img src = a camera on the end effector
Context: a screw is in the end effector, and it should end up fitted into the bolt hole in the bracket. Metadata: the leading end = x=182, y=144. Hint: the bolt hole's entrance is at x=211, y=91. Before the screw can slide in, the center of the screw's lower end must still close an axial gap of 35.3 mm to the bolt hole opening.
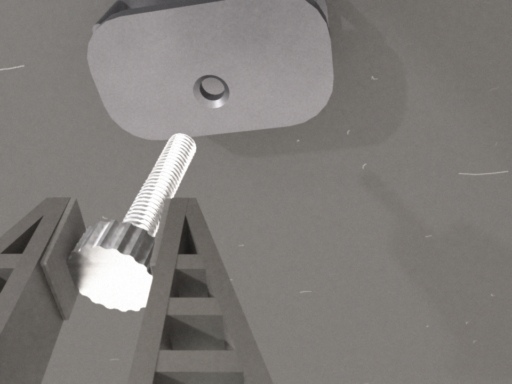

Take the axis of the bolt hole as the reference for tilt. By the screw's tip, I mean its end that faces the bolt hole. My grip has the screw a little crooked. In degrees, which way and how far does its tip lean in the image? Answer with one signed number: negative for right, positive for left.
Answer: -5°
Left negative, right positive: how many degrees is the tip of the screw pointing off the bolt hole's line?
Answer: 5°
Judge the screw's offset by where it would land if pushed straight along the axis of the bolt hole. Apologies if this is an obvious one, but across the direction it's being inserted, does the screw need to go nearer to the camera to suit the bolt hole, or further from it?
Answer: further
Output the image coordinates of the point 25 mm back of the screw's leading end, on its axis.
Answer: x=153, y=201
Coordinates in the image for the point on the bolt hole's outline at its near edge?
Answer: x=214, y=81
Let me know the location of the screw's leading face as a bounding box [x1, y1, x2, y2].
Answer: [169, 132, 196, 156]
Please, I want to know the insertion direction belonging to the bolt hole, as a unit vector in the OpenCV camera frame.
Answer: [0.08, -0.63, 0.78]
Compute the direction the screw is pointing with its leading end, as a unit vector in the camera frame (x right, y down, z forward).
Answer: [0.17, -0.62, 0.77]
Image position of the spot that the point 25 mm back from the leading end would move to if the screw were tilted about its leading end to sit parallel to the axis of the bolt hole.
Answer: x=163, y=202
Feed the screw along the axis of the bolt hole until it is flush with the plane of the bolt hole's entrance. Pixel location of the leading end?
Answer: x=203, y=86
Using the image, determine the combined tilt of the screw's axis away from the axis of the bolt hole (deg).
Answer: 6
